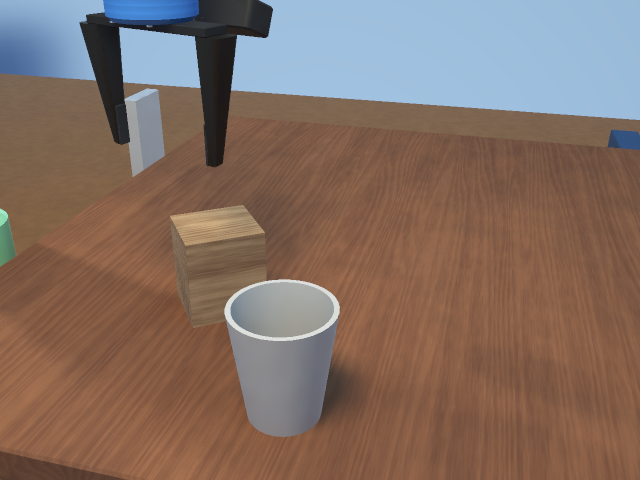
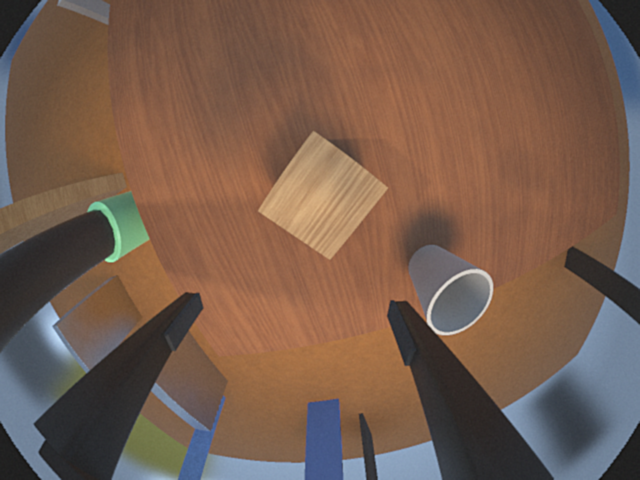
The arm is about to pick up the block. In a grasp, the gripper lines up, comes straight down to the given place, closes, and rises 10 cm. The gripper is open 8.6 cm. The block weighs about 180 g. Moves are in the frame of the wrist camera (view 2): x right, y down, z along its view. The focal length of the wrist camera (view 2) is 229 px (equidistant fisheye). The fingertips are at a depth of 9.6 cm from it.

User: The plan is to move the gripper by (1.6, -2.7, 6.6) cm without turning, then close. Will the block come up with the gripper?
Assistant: No.

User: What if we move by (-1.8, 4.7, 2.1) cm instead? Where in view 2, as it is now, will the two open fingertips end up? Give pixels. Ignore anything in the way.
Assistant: (202, 360) and (341, 373)

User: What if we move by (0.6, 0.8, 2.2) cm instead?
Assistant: (231, 305) and (386, 310)

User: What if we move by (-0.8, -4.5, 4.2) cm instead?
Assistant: (221, 214) and (357, 216)

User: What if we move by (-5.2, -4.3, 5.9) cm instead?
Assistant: (181, 220) and (288, 220)

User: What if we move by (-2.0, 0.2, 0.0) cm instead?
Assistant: (169, 300) and (343, 314)

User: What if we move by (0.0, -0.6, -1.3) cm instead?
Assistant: (186, 294) and (398, 303)

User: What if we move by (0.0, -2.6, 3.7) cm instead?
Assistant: (229, 243) and (371, 246)

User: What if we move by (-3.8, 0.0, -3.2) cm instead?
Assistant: (102, 306) and (294, 341)
